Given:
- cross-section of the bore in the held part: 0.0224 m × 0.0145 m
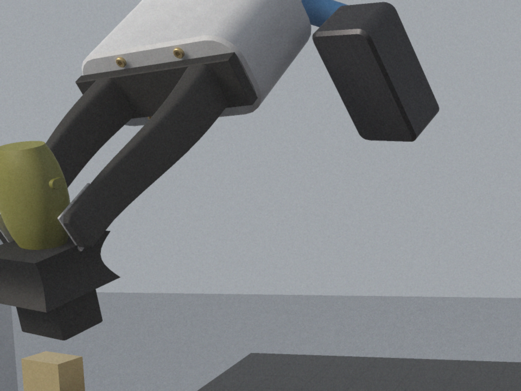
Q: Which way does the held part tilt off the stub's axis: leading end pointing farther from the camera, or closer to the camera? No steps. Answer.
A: farther
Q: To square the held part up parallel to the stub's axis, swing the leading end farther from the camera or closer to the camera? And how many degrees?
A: closer, 7.5°
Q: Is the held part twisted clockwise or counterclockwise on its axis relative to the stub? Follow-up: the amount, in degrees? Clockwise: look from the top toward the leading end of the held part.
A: clockwise, 5.6°
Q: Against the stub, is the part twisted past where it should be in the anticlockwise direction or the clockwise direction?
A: clockwise
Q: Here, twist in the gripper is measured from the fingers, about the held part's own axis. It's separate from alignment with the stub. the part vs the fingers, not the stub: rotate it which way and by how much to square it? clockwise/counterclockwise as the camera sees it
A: counterclockwise, 6.2°
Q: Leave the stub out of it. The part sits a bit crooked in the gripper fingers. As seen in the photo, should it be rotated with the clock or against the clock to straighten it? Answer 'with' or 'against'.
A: against
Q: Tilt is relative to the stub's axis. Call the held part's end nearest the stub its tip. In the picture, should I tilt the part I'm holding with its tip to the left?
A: Yes
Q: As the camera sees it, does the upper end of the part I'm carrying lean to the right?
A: No
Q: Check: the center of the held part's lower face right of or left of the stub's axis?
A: right
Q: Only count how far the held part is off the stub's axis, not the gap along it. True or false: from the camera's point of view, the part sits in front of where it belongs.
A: False
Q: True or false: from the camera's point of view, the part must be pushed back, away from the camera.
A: False
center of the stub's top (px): (51, 357)
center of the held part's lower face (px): (62, 326)
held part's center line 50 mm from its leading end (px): (34, 205)
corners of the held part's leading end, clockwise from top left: (20, 331), (60, 312), (104, 321), (64, 341)
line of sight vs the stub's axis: 76.7°
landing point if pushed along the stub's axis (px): (64, 353)
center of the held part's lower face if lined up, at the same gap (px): (49, 329)
